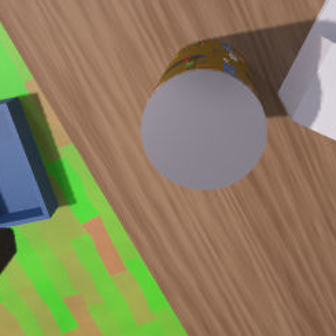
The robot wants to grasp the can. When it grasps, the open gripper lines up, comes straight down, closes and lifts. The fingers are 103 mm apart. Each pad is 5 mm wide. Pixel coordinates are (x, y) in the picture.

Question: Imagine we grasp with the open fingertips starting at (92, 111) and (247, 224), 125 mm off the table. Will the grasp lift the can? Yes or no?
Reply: No
